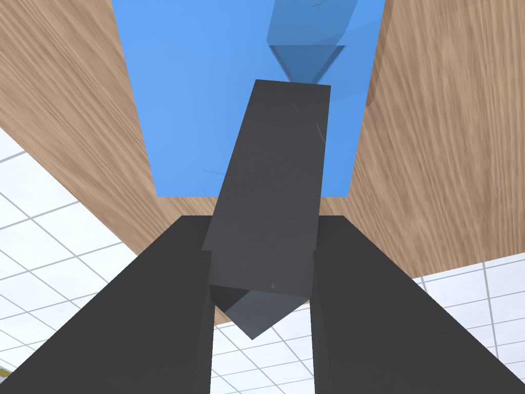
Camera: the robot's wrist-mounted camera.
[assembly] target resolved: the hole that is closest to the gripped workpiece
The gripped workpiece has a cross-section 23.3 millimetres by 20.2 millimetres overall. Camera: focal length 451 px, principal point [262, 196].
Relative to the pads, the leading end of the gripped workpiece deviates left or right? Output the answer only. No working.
Right
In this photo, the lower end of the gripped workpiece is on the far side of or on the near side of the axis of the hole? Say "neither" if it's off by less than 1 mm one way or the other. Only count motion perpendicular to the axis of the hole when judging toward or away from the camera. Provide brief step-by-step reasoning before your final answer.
Leading end at [292, 100], hole at [305, 66]
Gap along the axis ≈ 12.1 mm
Pushed straight in, it lands at [290, 80]
Its miss has a component of 12.4 px to the far side
Scale that way ≈ 2.68 px/mm
Offset = 12.4 / 2.68 = 4.6 mm
=> Far side
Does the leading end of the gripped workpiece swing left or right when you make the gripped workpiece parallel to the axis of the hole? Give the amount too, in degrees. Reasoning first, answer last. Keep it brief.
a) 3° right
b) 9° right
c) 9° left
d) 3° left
Leading end at [292, 100]
50 mm back along its center line: [269, 215]
If it were straight, that would be at [301, 217]
The difference has a component of 31.8 px left
At about 4.15 px/mm, that's 31.8 / 4.15 = 7.7 mm
Its rear end leans asin(7.7 / 50) = 9° that way, so its leading end points right
=> c
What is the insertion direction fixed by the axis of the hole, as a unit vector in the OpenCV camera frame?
[0.00, -0.71, 0.70]
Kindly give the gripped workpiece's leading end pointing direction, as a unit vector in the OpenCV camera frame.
[0.16, -0.70, 0.69]
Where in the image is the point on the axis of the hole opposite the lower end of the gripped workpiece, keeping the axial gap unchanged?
[308, 85]
